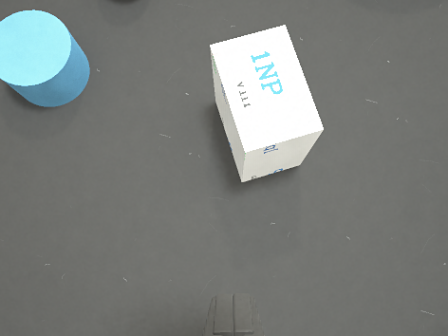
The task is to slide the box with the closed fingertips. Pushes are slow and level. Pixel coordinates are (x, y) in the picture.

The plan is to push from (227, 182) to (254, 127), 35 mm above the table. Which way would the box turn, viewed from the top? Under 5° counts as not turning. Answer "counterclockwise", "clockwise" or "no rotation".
counterclockwise
